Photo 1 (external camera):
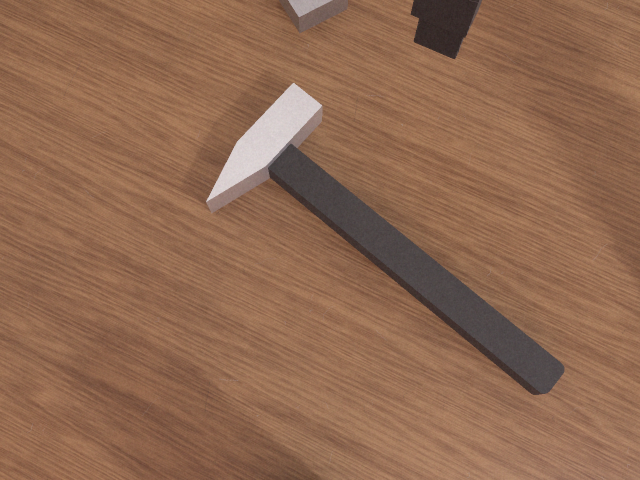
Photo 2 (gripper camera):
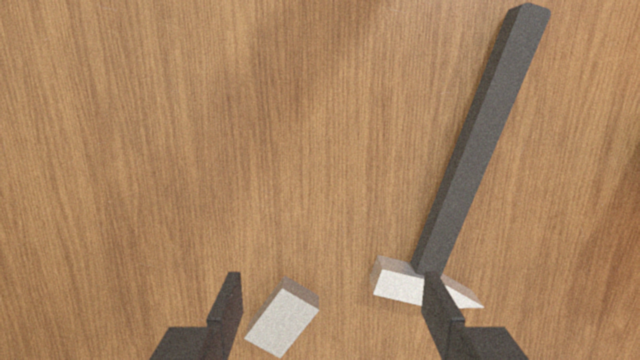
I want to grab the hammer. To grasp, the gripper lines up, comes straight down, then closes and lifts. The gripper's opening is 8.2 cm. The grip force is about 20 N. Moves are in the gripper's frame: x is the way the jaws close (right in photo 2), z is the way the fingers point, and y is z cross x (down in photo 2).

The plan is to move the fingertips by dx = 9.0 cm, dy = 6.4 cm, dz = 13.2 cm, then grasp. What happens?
A finger hits the hammer on the way in.

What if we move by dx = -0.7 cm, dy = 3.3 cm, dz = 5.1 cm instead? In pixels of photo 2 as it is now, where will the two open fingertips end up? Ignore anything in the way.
(252, 288) and (383, 288)

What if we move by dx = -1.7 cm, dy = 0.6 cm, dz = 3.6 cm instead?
(226, 263) and (372, 263)

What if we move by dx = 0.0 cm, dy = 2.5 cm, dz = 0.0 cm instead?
(245, 337) and (417, 337)

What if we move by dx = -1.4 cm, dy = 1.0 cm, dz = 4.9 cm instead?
(238, 258) and (374, 258)
